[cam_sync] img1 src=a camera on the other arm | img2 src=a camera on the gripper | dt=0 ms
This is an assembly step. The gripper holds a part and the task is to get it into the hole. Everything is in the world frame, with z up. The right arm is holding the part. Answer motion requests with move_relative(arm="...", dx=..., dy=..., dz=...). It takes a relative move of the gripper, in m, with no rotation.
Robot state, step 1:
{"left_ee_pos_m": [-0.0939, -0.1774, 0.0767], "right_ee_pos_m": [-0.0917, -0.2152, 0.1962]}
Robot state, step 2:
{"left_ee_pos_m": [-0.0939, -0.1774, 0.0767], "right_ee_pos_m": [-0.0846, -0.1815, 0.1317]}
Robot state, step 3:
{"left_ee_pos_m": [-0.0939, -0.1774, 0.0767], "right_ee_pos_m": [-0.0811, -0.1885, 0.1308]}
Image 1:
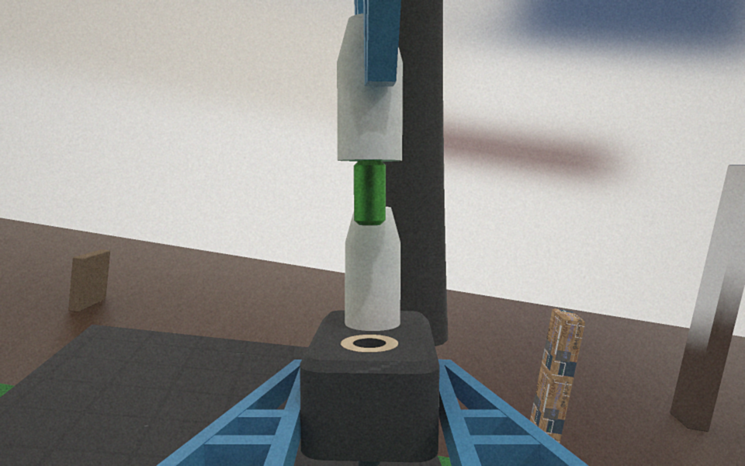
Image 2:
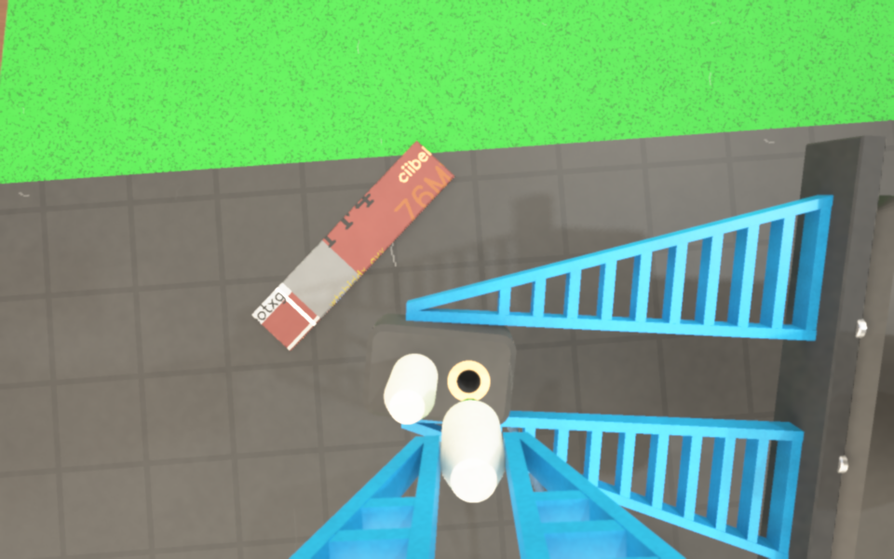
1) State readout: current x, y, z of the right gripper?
[-0.0811, -0.1885, 0.1308]

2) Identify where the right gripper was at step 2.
[-0.0846, -0.1815, 0.1317]

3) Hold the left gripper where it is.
move_relative(arm="left", dx=0.0000, dy=0.0000, dz=0.0000)
